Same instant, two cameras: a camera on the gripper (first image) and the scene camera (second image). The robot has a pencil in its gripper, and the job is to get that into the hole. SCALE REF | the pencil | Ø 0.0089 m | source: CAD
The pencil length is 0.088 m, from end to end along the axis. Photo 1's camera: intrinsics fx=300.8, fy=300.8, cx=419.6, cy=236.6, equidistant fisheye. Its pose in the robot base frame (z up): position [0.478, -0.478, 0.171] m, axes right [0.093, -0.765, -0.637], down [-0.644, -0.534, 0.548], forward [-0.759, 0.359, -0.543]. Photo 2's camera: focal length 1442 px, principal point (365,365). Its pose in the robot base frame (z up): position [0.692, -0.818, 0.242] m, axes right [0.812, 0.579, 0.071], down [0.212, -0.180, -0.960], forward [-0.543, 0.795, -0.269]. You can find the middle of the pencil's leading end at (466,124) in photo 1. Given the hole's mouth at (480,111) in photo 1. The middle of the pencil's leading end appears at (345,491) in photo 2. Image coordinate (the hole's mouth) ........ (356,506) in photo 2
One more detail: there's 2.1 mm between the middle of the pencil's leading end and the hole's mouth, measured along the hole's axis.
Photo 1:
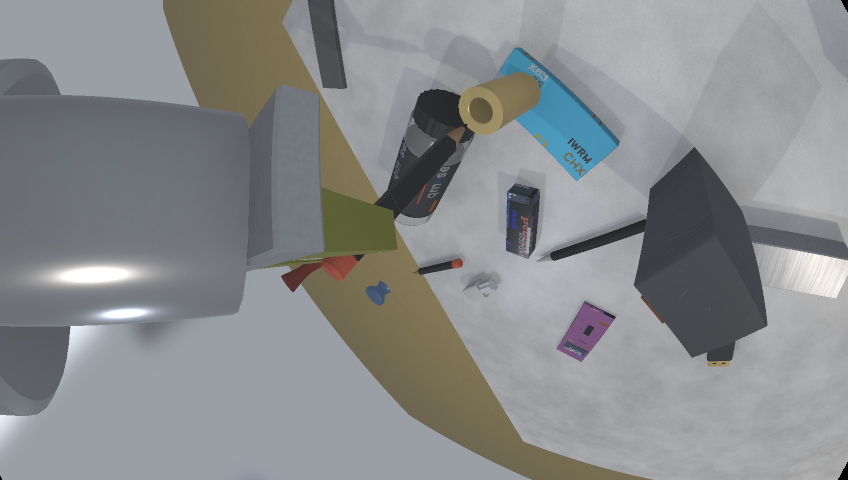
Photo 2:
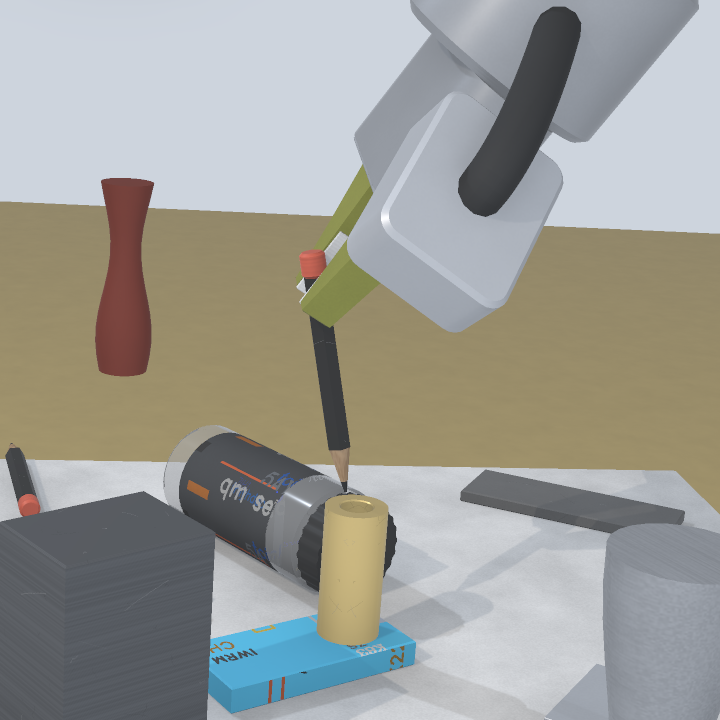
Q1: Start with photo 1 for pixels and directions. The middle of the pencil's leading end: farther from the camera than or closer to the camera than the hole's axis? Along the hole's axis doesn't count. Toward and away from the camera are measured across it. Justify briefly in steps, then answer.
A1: Photo 1: leading end at (466,124), hole at (480,111)
Photo 2: leading end at (345,491), hole at (356,506)
Let g be the gap along the axis, d the offset away from photo 1's camera, and s the offset downward in photo 1
s ≈ 2.6 mm
In photo 1 it looks 8.3 mm out along the axis: 0.56 g + 0.83 d - 0.01 s = 8.3
In photo 2 it looks 4.8 mm out along the axis: 0.93 g + 0.35 d - 0.08 s = 4.8
Solving: g = 2.2 mm, d = 8.6 mm
Answer: farther
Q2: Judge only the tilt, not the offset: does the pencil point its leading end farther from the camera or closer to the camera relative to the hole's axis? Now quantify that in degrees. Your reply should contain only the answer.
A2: 2 degrees closer
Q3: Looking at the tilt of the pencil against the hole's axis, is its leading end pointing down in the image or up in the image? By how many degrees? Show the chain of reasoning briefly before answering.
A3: Leading end at (466,124)
50 mm back along its center line: (401,193)
If it were straight, that would be at (388,168)
The difference has a component of 27.8 px down in the image
At about 2.86 px/mm, that's 27.8 / 2.86 = 9.7 mm
Its back end leans asin(9.7 / 50) = 11° that way, so its leading end points up in the image
Answer: 11 degrees up
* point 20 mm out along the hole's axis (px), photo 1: (454,123)
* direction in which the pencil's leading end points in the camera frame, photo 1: [0.55, -0.70, 0.45]
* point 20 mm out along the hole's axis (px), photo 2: (360,452)
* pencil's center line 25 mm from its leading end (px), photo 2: (336,425)
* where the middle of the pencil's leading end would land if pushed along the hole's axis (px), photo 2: (345,497)
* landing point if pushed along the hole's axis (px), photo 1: (469,123)
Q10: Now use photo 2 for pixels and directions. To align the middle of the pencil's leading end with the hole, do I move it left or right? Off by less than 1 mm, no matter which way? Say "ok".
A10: right
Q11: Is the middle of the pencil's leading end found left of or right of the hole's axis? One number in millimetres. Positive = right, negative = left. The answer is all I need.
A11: -4.4
